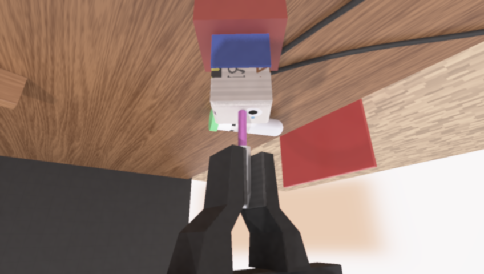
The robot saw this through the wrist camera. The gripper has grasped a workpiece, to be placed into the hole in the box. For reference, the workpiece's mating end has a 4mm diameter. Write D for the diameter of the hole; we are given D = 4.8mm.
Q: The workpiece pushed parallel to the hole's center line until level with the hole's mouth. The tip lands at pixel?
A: (242, 108)

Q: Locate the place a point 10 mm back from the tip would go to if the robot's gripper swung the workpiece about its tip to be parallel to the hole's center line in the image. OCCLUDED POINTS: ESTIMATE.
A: (242, 129)

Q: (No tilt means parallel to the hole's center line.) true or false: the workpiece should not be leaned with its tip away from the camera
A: false

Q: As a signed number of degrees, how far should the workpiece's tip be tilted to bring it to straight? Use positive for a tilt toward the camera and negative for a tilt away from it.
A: -7°

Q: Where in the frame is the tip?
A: (242, 110)

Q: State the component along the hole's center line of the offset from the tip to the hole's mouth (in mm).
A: 1.3

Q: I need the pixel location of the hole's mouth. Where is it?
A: (253, 112)

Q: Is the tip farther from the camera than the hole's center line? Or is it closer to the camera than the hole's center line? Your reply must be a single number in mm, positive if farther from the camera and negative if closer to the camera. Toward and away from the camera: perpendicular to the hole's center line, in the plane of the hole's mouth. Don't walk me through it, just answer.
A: -4.4

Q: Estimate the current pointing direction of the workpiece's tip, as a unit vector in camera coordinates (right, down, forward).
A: [0.00, -0.96, 0.27]

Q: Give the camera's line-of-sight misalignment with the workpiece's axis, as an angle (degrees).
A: 68
